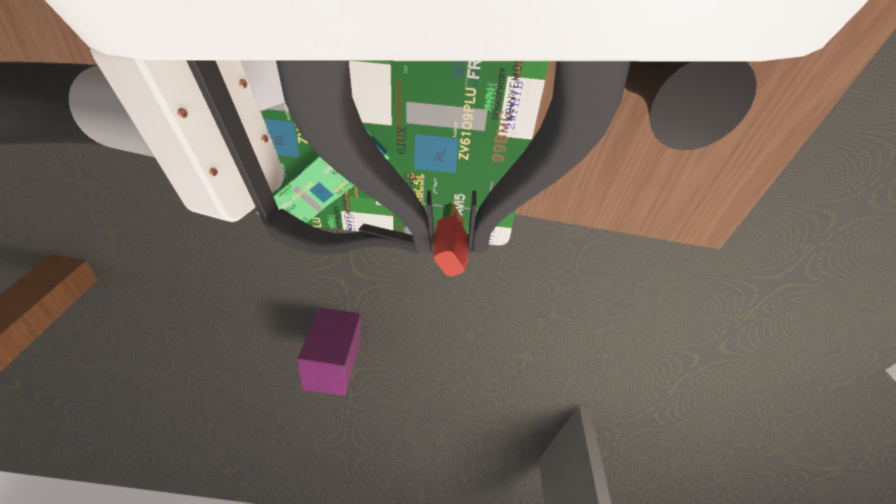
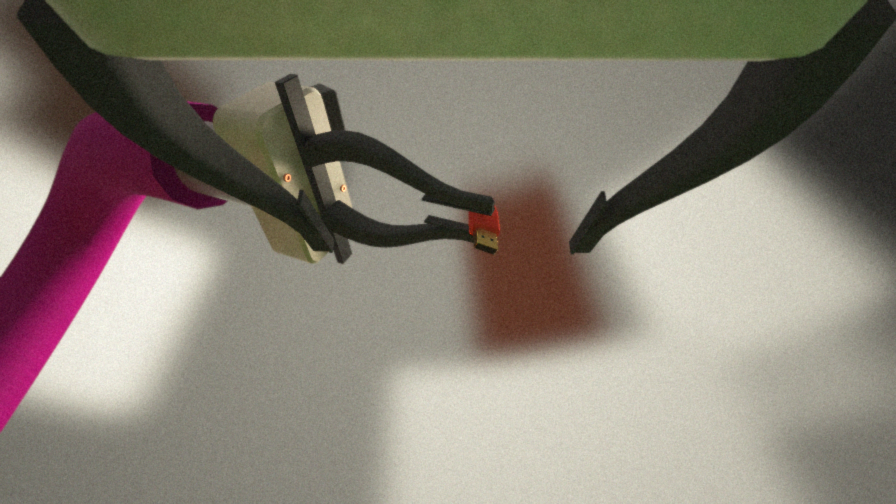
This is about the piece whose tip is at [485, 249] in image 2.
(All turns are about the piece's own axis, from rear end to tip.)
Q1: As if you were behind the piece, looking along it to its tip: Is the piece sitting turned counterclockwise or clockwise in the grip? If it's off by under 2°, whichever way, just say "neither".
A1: counterclockwise
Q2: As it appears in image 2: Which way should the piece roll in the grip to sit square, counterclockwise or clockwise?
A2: counterclockwise
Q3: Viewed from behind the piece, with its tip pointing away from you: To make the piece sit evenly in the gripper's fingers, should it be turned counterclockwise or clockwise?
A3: clockwise
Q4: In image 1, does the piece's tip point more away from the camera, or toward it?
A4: away
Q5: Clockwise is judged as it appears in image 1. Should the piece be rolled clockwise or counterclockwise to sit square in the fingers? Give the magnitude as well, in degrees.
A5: 29° clockwise
